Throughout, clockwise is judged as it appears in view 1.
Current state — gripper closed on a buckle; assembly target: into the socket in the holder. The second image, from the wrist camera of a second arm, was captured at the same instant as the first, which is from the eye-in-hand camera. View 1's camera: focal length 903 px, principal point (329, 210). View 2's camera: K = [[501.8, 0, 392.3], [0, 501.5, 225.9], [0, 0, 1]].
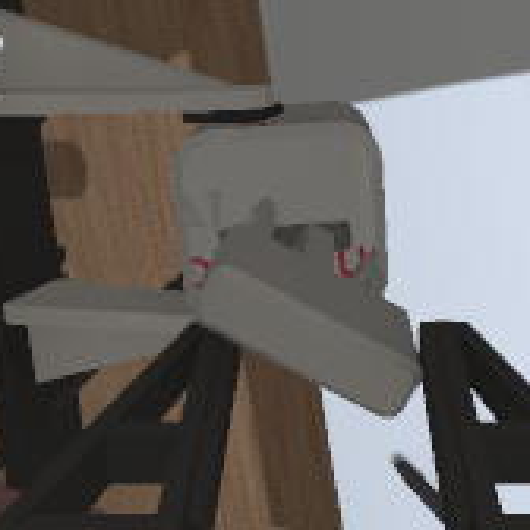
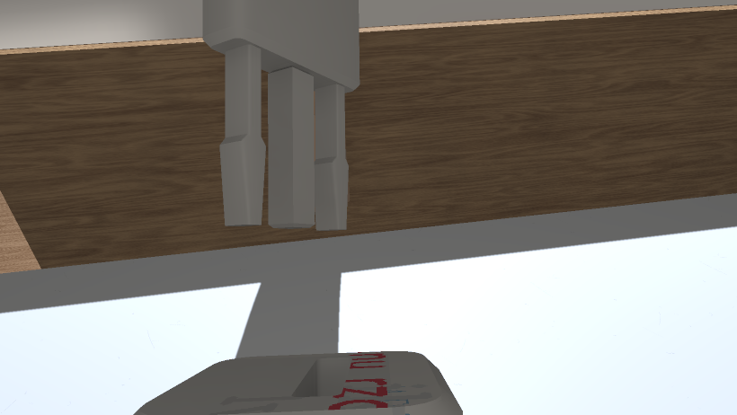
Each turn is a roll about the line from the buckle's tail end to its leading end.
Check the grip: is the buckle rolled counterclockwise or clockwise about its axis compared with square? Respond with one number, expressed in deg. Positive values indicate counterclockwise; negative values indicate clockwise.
-29
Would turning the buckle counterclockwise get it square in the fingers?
yes
